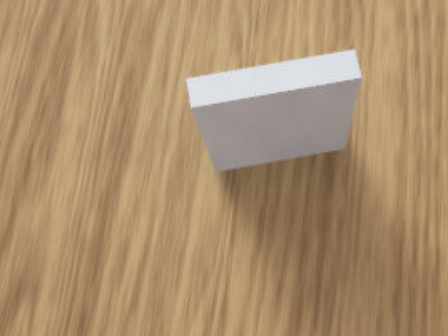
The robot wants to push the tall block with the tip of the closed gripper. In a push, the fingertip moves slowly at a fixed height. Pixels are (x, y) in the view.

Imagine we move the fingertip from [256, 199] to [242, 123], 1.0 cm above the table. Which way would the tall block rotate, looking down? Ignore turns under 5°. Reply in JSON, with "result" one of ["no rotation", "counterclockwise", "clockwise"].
{"result": "clockwise"}
